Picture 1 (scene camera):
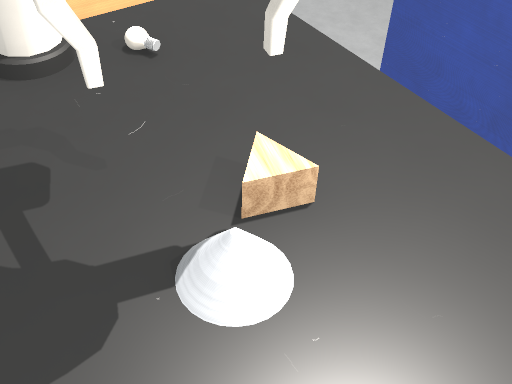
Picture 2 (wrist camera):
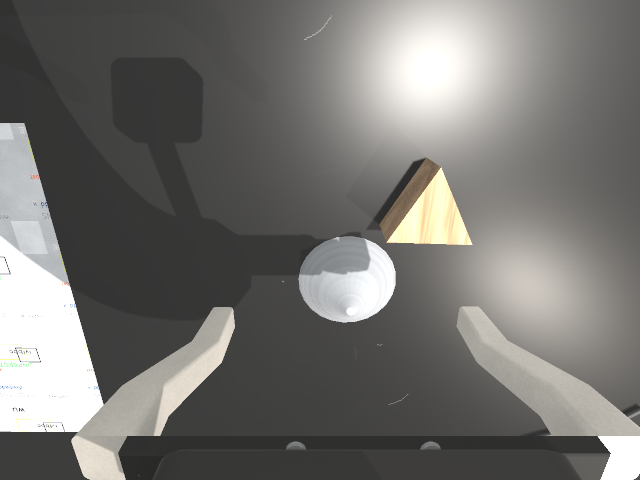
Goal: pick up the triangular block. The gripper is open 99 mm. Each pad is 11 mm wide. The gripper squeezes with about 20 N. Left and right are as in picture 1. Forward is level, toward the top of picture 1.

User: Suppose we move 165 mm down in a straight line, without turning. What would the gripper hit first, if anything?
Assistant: The triangular block
